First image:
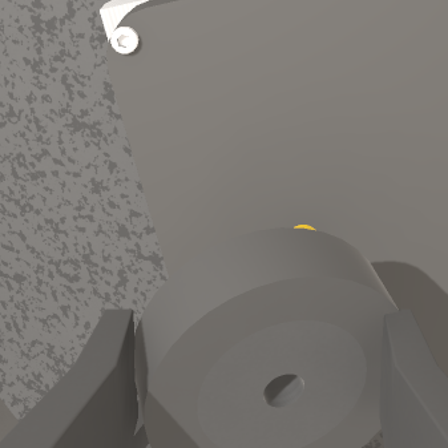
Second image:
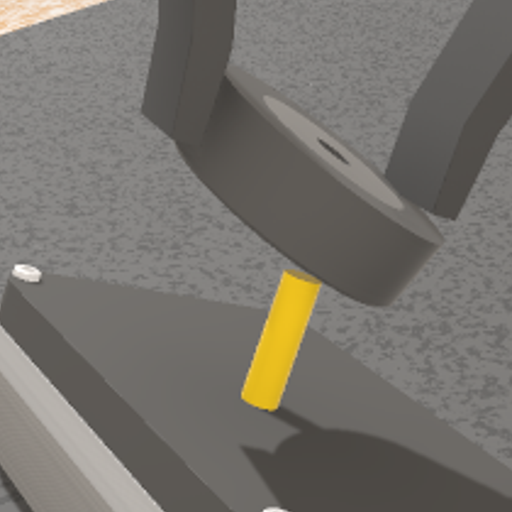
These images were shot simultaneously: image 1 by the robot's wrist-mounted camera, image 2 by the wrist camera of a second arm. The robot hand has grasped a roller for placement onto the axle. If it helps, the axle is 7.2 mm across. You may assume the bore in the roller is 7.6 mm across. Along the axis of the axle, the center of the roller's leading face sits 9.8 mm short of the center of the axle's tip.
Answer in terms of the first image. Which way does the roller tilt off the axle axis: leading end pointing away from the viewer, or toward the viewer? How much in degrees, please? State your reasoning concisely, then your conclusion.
Leading end at (261, 333)
10 mm back along its center line: (276, 371)
If it were straight, that would be at (260, 364)
The difference has a component of 8.6 px away from the viewer
At about 4.88 px/mm, that's 8.6 / 4.88 = 1.8 mm
Its back end leans asin(1.8 / 10) = 10° that way, so its leading end points toward the viewer
Answer: 10 degrees toward
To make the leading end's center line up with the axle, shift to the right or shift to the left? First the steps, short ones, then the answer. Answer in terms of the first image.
Leading end at (261, 333), axle at (306, 296)
Gap along the axis ≈ 9.8 mm
Pushed straight on, it lands at (262, 306)
Its miss has a component of 44.4 px to the left
Scale that way ≈ 5.04 px/mm
Offset = 44.4 / 5.04 = 8.8 mm
Answer: Right
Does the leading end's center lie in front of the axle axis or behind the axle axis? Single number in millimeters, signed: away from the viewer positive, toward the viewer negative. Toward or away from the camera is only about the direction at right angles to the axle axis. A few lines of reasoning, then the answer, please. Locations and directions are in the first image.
The first image: leading end at (261, 333), axle at (306, 296)
The second image: leading end at (281, 217), axle at (303, 276)
Let g be the gap along the axis, d the offset away from the first image's camera, and s the offset to the right in the first image
s ≈ -8.8 mm
In the first image it looks 6.4 mm out along the axis: 0.5 g + 0.86 d + 0.04 s = 6.4
In the second image it looks 8.5 mm out along the axis: 0.98 g - 0.17 d + 0.09 s = 8.5
Solving: g = 9.9 mm, d = 2.1 mm
Answer: 2.1
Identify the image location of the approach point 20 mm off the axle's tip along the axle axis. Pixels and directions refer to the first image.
(309, 354)
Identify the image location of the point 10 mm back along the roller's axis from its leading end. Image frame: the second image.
(317, 173)
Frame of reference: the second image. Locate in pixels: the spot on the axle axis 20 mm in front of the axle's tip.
(339, 172)
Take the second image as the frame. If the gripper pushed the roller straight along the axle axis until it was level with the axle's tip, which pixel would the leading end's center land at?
(263, 269)
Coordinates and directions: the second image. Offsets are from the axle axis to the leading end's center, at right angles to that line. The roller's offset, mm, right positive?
-7.1 mm
